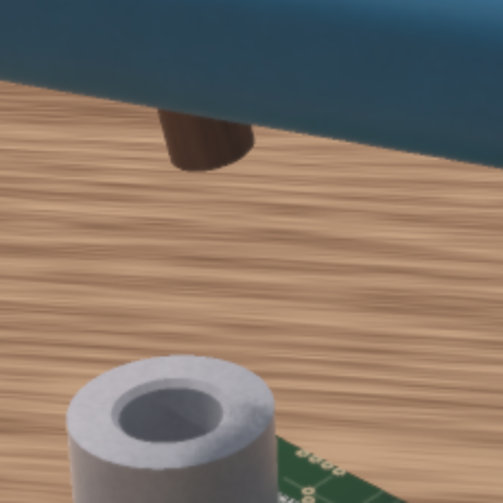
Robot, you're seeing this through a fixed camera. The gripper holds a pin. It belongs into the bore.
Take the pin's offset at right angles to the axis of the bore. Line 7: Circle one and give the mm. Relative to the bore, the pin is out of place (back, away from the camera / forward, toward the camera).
Back, away from the camera, 10 mm
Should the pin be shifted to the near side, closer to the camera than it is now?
Yes
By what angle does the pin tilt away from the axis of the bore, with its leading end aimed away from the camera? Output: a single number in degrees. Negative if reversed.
+2
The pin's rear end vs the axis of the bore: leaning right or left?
left
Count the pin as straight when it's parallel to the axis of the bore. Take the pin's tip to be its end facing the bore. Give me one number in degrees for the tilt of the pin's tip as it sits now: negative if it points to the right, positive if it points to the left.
-10°
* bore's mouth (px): [170, 409]
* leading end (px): [212, 148]
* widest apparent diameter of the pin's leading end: 87 px
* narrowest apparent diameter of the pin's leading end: 40 px
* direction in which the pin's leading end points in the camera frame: [0.19, 0.89, 0.41]
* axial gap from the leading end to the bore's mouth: 20 mm
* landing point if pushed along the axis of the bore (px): [222, 344]
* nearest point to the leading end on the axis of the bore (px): [157, 207]
